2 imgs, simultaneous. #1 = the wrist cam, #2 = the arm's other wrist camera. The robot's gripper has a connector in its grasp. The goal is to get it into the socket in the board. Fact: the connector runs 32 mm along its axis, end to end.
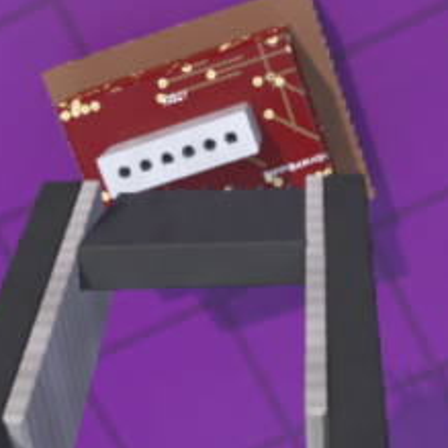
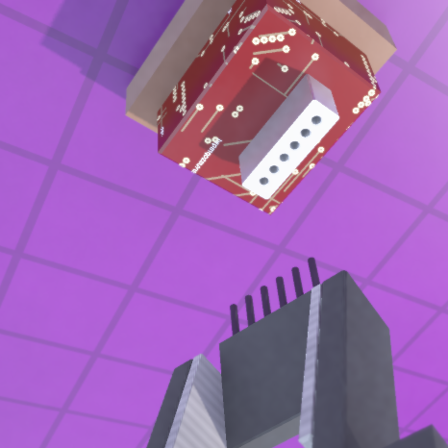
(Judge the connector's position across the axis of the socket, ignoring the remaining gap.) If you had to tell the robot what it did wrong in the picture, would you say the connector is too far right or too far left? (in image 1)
I'd say it's too far right.

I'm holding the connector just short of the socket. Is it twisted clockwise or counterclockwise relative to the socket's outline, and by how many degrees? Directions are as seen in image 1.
Clockwise, 17 degrees.

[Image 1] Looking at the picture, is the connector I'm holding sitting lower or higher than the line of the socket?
higher
